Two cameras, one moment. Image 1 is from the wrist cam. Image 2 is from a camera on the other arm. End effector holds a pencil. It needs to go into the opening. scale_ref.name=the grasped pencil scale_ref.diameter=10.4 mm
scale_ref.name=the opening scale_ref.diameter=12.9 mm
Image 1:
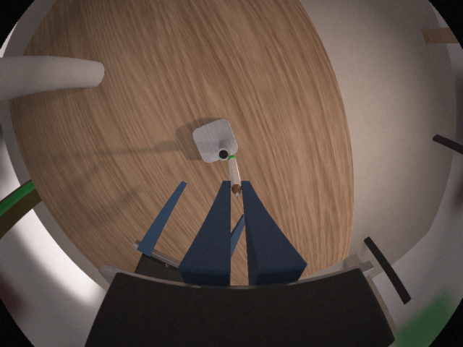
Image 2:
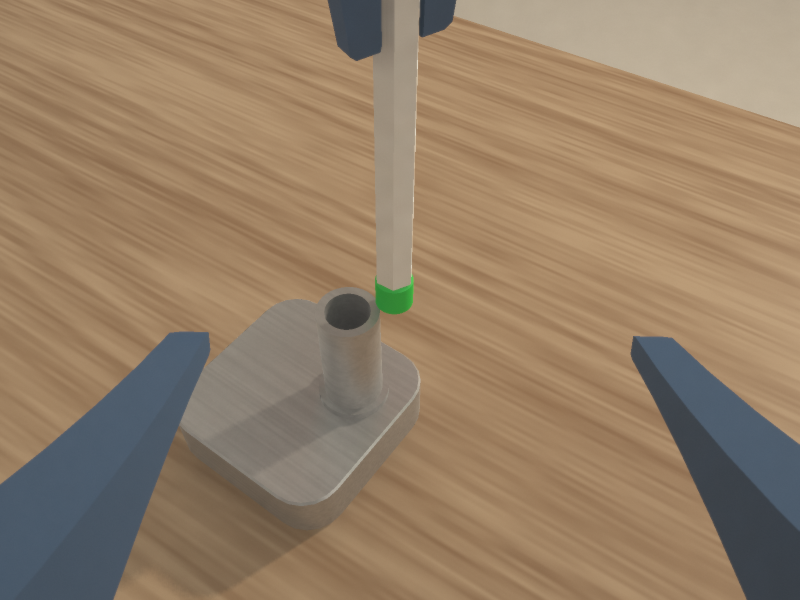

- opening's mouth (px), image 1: (223, 154)
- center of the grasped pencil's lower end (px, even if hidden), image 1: (232, 158)
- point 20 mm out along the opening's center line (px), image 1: (222, 159)
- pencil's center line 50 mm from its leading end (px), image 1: (234, 172)
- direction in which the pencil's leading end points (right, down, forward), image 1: [-0.04, -0.37, 0.93]
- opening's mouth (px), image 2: (347, 311)
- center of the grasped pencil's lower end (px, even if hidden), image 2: (394, 302)
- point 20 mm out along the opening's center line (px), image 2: (343, 261)
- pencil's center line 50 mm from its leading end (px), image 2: (395, 154)
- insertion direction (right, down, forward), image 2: [0.00, 0.64, 0.76]
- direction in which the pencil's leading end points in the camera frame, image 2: [-0.01, 0.68, 0.73]
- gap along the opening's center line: 0.1 cm
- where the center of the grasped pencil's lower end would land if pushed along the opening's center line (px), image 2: (394, 306)
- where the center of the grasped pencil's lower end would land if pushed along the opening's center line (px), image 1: (232, 158)
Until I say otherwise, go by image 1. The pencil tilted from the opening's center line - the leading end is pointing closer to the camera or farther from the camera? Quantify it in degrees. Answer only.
farther, 2.1°
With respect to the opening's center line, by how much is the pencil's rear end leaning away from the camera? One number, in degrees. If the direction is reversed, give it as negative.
-2.1
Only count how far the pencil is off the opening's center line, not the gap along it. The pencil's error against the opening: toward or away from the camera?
Away
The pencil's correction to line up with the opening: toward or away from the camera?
Toward
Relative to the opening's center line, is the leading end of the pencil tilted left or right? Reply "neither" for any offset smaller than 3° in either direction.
neither
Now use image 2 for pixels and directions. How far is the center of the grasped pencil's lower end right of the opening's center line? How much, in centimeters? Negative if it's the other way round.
1.3
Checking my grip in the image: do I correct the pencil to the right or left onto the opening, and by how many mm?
Left, 13 mm
